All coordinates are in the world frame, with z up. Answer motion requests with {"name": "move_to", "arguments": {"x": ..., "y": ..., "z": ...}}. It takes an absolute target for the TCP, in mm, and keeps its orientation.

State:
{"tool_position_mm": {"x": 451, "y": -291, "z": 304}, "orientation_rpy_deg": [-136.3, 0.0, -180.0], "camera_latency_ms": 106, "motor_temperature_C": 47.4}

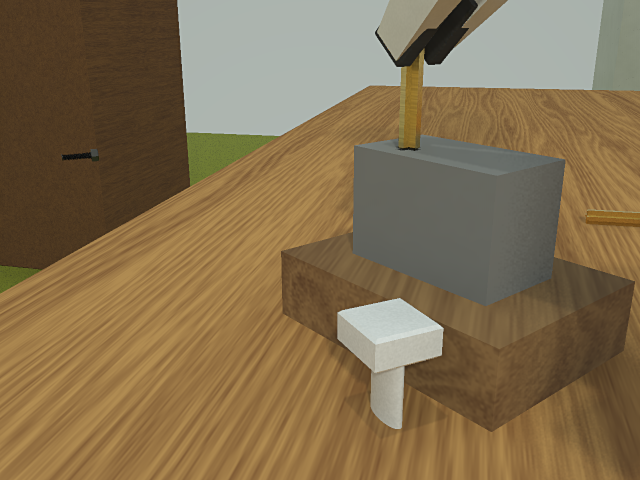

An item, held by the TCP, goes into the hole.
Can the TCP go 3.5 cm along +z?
{"name": "move_to", "arguments": {"x": 451, "y": -291, "z": 339}}

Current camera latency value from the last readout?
106 ms
